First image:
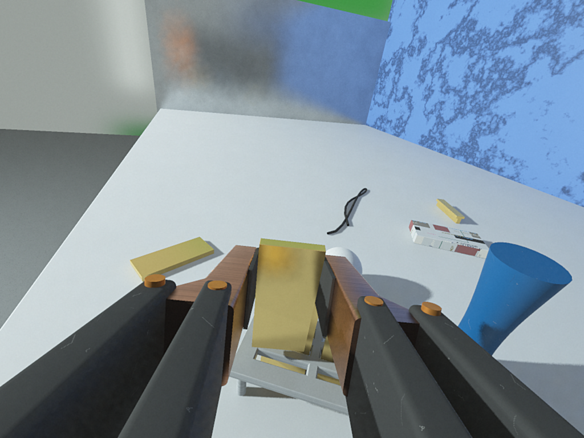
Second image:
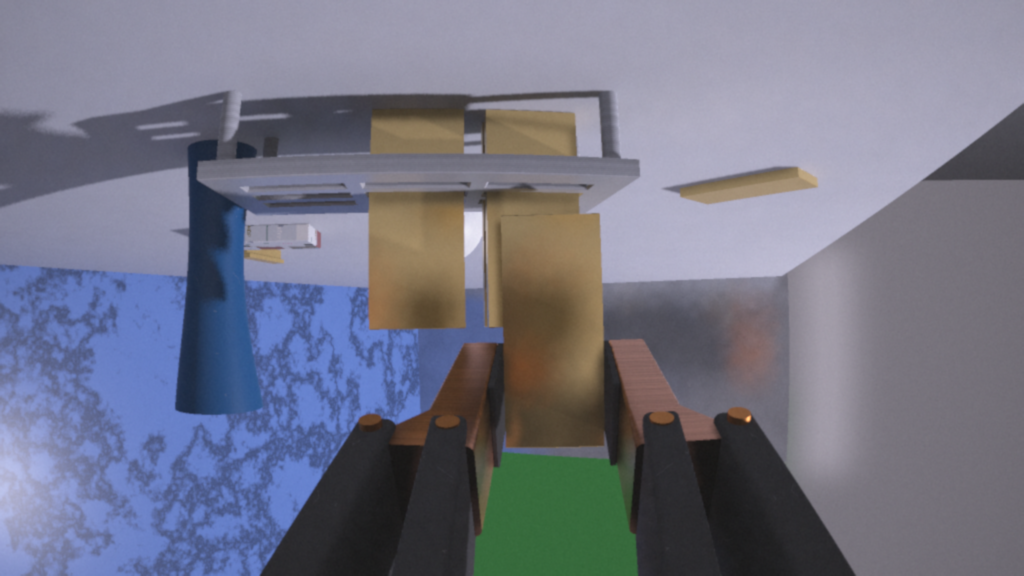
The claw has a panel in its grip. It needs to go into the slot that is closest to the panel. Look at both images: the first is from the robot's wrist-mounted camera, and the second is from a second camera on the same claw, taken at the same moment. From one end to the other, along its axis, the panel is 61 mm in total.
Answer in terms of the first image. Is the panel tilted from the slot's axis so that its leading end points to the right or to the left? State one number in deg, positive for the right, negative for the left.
0
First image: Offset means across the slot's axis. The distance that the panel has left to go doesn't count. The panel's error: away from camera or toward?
Away from the camera.
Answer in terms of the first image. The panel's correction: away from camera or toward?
Toward the camera.
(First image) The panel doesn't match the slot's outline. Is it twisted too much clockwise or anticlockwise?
anticlockwise
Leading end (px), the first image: (278, 345)
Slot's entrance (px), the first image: (281, 361)
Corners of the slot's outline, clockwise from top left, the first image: (258, 348), (308, 364), (306, 374), (254, 358)
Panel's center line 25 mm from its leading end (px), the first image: (283, 310)
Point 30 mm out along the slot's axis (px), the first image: (288, 320)
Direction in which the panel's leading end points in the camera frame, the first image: [-0.12, 0.87, 0.48]
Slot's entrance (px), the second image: (539, 186)
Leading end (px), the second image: (550, 215)
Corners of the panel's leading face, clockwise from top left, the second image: (500, 215), (599, 212), (598, 215), (502, 218)
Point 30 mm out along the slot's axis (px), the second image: (542, 300)
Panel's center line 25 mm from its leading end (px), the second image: (552, 309)
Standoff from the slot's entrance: 7.4 mm
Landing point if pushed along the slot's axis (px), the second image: (549, 188)
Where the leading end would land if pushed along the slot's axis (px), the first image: (276, 354)
